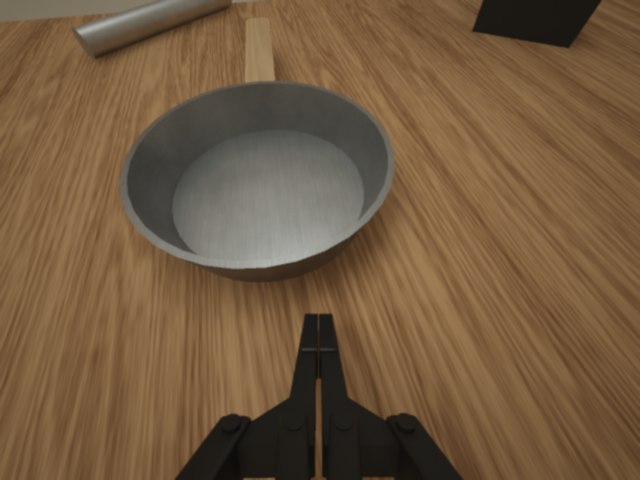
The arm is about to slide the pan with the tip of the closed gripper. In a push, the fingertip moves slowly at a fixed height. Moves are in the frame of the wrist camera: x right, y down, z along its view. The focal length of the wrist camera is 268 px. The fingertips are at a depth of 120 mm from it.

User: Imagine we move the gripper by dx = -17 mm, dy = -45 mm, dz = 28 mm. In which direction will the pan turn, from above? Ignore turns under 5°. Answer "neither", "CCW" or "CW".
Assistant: neither

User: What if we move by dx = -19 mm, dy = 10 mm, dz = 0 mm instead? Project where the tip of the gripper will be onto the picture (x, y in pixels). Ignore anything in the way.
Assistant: (275, 348)

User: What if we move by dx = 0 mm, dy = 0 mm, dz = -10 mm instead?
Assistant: (318, 333)

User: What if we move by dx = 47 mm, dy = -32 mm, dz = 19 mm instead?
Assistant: (410, 253)
